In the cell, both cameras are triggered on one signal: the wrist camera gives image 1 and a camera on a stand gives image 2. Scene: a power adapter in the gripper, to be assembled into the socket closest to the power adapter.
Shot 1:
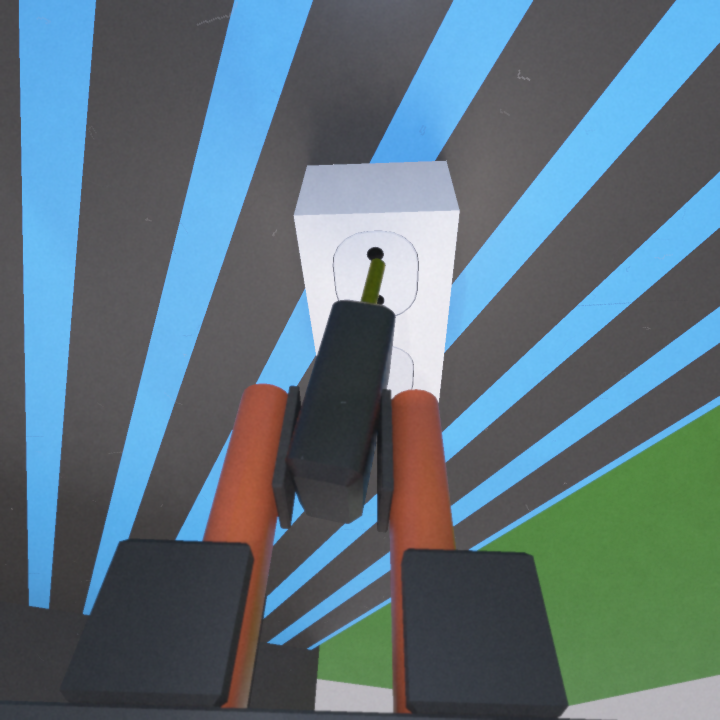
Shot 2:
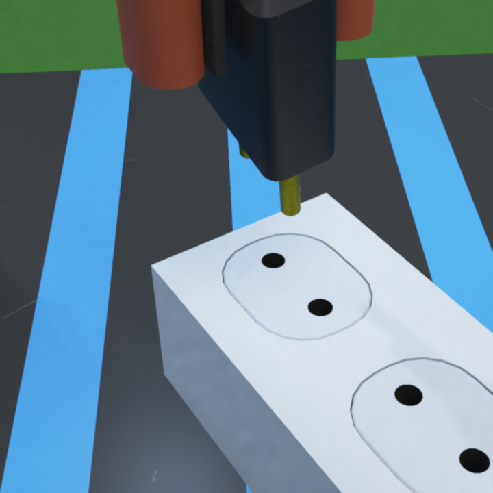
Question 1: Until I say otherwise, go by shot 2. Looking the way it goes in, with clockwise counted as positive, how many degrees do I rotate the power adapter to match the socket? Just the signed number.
-4
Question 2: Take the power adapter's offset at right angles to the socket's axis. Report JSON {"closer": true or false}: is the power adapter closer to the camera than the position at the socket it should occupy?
{"closer": false}
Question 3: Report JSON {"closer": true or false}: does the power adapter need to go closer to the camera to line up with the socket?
{"closer": true}
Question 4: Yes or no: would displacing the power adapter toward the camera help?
Yes
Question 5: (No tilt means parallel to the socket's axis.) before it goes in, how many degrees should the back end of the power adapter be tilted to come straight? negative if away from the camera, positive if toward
-15°
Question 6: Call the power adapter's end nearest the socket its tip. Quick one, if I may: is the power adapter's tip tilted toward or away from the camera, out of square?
Away
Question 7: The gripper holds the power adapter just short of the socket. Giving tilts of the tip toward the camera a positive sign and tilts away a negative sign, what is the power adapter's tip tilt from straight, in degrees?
-15°
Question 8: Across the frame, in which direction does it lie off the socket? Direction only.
left
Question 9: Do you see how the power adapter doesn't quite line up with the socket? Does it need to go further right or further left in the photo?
It needs to go further right.
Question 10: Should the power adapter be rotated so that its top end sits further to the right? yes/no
yes
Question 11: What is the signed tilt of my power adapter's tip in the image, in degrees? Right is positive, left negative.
2°
